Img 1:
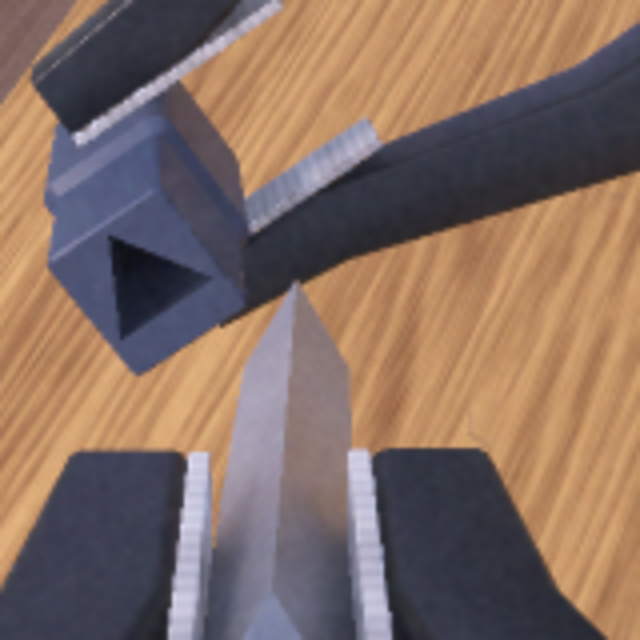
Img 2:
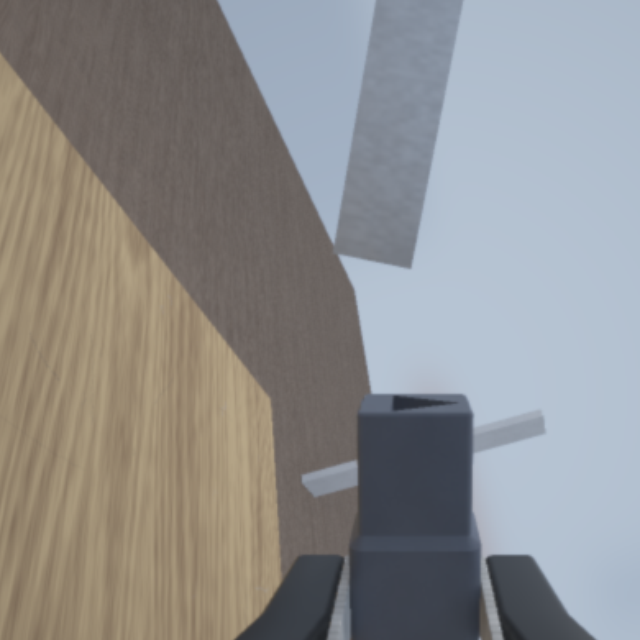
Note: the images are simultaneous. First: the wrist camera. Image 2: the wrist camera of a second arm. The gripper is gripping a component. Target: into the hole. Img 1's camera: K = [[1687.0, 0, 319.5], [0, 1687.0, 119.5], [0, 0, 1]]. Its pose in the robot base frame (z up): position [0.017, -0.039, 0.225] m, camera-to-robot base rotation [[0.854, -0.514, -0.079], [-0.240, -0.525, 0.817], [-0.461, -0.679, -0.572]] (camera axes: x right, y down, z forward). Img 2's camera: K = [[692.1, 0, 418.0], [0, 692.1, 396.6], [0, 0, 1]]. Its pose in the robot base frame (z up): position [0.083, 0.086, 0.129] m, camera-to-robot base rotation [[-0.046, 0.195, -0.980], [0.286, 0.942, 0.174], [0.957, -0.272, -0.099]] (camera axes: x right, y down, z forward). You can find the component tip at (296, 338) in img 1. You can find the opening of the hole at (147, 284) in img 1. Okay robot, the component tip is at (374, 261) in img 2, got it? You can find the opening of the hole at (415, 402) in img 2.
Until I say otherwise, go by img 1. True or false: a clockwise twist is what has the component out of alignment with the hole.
True
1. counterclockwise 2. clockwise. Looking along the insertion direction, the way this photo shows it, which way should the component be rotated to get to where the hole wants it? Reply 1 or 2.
1
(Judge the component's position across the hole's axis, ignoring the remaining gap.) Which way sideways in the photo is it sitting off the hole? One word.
right
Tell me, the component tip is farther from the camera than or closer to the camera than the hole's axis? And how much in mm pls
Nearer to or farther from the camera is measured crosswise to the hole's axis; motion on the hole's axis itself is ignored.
closer, 2 mm
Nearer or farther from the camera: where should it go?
farther
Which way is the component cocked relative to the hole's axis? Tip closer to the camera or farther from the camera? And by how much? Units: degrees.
farther, 10 degrees
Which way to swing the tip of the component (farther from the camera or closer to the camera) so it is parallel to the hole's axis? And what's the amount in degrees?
closer, 10 degrees
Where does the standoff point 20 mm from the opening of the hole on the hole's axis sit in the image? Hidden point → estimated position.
(148, 367)
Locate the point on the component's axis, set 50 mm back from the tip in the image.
(282, 543)
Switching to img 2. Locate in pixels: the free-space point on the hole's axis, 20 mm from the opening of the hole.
(415, 272)
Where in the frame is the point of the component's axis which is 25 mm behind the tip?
(412, 58)
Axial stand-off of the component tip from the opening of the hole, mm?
22 mm
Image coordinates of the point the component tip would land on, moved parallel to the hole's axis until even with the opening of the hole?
(376, 423)
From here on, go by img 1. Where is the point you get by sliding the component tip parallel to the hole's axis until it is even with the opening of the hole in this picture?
(279, 252)
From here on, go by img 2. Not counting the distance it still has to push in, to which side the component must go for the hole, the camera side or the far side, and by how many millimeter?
To the far side, 14 mm.
